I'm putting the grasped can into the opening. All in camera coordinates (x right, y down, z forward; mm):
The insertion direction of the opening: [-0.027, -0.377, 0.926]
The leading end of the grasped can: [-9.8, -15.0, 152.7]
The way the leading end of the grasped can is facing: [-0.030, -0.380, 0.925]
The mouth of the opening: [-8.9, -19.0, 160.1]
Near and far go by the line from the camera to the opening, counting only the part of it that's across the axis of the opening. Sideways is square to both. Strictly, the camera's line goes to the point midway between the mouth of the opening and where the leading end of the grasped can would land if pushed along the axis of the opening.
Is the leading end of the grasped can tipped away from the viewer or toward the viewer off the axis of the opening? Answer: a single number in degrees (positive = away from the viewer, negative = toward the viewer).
0
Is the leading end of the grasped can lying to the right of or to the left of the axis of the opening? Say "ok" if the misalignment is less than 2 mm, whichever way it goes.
ok
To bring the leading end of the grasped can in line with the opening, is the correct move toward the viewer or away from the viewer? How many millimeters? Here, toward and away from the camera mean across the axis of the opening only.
Toward, 1.1 mm
